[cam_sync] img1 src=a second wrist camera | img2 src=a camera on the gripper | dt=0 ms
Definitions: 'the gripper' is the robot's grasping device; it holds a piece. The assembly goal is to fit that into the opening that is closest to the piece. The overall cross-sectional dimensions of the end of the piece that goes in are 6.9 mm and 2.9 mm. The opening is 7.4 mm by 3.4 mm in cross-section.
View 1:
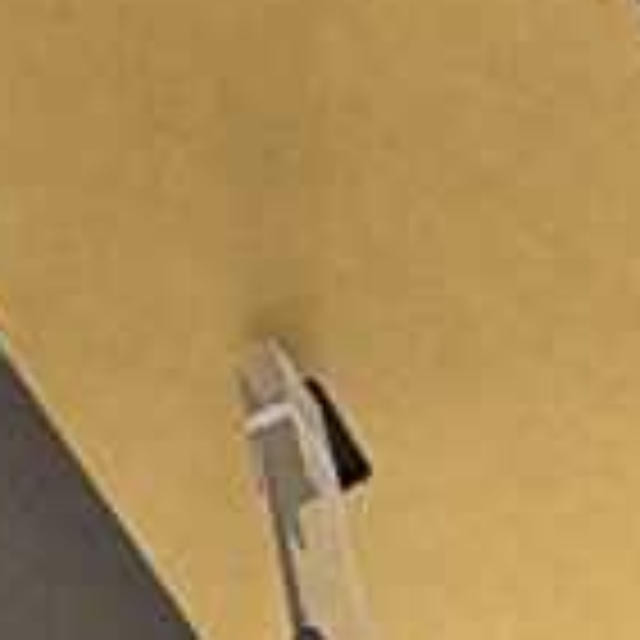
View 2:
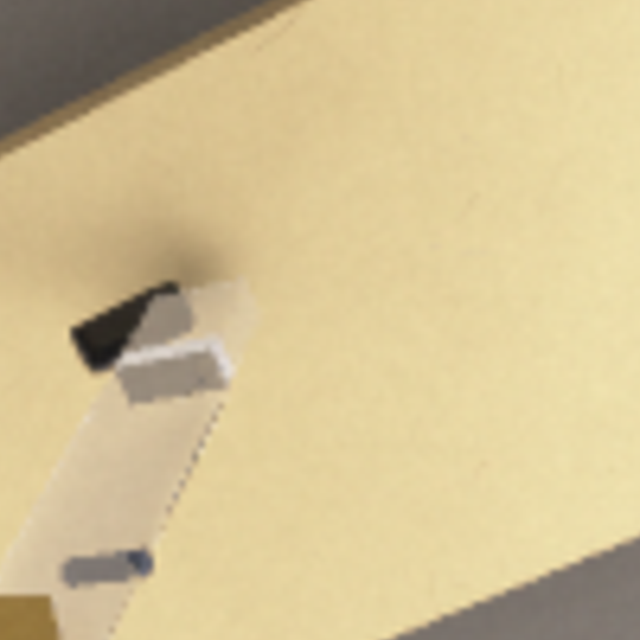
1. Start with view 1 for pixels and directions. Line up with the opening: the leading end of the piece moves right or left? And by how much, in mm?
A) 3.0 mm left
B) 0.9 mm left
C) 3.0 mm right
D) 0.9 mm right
C

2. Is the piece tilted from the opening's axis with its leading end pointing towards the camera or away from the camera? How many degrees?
Towards, 20°

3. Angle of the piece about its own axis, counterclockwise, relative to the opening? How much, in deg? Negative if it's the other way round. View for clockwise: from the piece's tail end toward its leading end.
-3

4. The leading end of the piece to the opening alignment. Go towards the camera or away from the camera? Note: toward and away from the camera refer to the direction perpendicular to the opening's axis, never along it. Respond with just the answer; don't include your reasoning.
Away
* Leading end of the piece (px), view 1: [276, 381]
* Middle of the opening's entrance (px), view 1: [319, 440]
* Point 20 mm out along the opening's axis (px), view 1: [314, 556]
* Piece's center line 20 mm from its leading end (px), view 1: [324, 596]
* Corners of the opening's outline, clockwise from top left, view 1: [268, 406], [313, 382], [369, 473], [325, 496]
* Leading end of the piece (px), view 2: [208, 305]
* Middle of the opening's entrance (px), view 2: [132, 328]
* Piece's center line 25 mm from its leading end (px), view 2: [81, 547]
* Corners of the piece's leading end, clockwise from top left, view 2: [152, 297], [248, 276], [264, 314], [169, 333]
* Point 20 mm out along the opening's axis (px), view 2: [150, 484]
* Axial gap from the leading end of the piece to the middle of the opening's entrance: 1.8 mm
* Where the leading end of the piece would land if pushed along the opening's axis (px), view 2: [205, 293]
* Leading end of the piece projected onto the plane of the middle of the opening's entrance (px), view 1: [277, 373]
